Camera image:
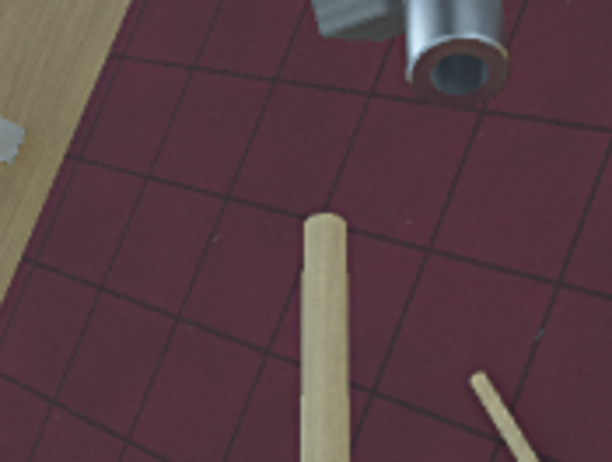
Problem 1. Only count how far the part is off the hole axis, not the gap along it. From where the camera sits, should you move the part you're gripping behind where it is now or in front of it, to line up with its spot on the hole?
In front
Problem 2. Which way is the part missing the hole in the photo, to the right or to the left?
It's missing it to the left.
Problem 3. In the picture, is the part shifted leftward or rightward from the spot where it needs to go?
It's shifted leftward.
